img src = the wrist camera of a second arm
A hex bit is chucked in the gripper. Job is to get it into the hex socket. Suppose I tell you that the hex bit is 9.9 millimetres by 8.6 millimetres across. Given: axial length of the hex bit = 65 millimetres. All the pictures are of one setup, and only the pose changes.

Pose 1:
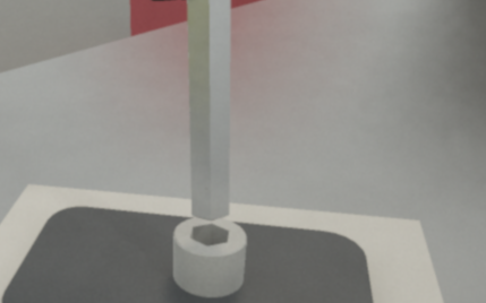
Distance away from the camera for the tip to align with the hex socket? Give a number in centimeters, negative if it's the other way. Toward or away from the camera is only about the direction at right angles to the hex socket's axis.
0.20
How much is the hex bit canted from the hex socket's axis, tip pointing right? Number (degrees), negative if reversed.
3
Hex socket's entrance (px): (209, 234)
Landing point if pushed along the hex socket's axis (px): (208, 239)

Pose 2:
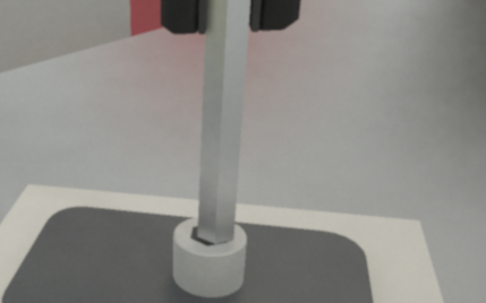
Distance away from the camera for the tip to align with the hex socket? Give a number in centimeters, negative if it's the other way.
0.04
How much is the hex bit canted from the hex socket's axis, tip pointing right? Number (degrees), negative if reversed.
0
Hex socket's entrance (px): (209, 234)
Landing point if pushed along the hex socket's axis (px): (215, 235)

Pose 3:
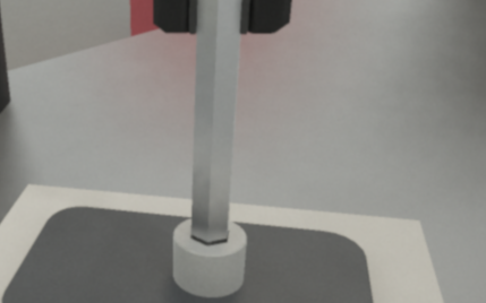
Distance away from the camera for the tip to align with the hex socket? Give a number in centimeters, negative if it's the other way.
0.00
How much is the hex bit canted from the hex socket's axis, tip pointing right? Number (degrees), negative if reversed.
0
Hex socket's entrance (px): (209, 234)
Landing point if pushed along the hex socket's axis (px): (209, 234)

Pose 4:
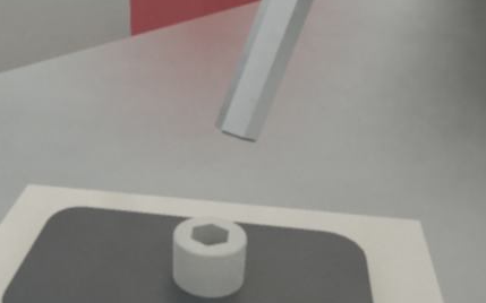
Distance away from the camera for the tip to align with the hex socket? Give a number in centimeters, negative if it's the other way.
0.29
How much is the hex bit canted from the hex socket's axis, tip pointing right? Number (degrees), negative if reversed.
-17
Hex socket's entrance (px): (209, 234)
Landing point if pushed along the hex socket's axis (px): (227, 242)

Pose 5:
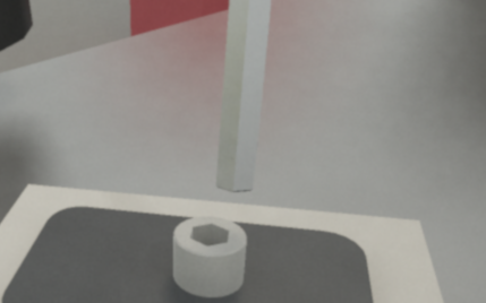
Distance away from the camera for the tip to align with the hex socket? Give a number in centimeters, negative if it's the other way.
-0.50
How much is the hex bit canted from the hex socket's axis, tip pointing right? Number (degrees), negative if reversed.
-1
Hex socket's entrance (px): (209, 234)
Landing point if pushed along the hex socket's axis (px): (232, 224)

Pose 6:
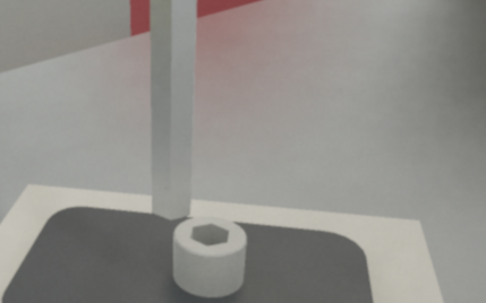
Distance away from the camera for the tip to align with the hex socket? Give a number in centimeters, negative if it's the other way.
0.89
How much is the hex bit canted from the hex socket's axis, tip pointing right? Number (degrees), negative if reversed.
0
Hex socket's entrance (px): (209, 234)
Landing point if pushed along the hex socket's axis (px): (171, 253)

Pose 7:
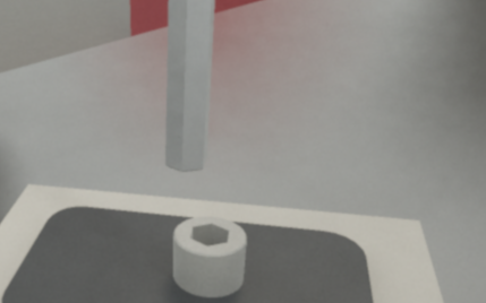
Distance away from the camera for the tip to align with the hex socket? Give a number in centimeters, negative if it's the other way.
0.29
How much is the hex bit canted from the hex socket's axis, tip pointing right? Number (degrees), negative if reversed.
-1
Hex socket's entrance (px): (209, 234)
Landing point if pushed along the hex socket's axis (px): (184, 239)
